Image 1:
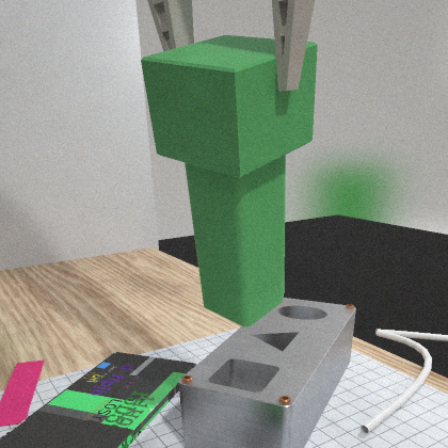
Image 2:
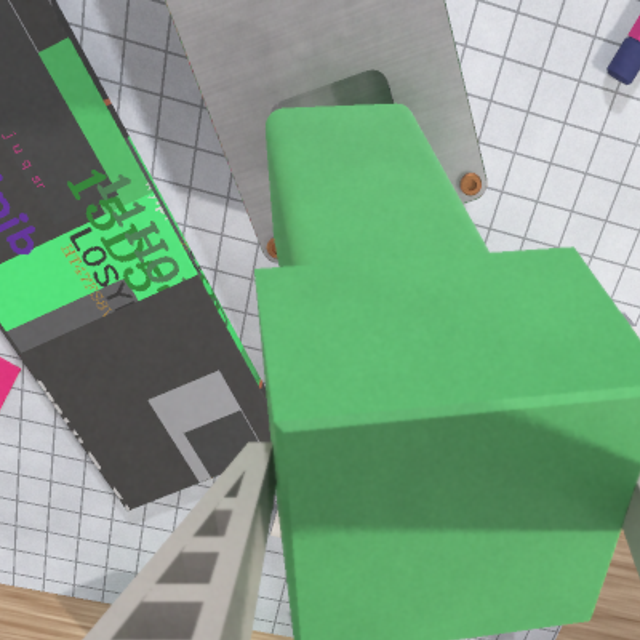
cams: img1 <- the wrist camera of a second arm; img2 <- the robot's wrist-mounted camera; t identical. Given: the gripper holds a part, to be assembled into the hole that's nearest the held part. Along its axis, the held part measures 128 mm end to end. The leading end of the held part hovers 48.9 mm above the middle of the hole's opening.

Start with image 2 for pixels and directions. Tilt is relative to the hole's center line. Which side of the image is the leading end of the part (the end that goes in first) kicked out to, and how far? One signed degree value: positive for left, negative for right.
9°
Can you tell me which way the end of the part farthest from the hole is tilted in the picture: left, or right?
Right
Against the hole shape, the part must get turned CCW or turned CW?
CCW
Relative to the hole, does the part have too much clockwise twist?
Yes.
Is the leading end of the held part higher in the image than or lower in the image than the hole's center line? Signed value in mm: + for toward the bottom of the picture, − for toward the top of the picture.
+0.2
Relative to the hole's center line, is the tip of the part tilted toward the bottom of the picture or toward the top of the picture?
up
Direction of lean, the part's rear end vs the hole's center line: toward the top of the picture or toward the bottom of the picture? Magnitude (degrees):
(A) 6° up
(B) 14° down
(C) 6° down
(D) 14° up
B
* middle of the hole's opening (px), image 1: (244, 374)
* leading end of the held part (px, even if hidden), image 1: (243, 303)
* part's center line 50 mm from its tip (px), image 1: (239, 226)
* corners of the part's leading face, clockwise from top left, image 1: (203, 306), (240, 280), (284, 299), (247, 328)
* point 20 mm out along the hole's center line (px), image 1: (244, 346)
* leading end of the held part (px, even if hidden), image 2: (340, 178)
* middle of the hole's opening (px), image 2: (343, 150)
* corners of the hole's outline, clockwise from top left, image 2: (264, 106), (383, 64), (418, 191), (307, 227)
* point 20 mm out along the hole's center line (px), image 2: (342, 160)
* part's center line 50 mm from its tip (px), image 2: (373, 275)
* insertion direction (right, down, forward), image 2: [-0.02, -0.50, 0.86]
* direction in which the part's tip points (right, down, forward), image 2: [-0.18, -0.69, 0.70]
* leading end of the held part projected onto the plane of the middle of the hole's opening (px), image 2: (344, 150)
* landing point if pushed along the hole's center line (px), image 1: (244, 374)
